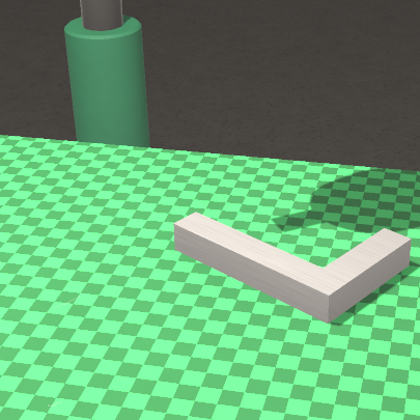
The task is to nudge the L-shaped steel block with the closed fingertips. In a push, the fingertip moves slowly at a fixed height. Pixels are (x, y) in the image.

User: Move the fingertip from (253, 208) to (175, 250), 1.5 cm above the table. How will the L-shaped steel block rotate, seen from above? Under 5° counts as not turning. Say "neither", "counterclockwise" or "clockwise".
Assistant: counterclockwise
